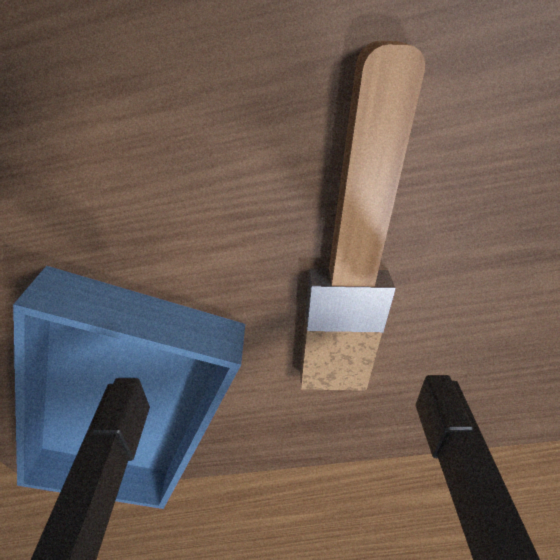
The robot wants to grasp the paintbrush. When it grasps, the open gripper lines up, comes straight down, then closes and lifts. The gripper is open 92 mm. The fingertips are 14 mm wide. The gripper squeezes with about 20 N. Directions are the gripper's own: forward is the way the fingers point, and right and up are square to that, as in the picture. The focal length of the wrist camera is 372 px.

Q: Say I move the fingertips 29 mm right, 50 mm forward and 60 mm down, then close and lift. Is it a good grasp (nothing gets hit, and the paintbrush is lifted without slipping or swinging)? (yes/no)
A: yes

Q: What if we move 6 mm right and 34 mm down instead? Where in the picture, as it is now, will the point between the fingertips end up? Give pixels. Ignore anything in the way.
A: [297, 444]

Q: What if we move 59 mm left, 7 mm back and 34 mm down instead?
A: [127, 463]
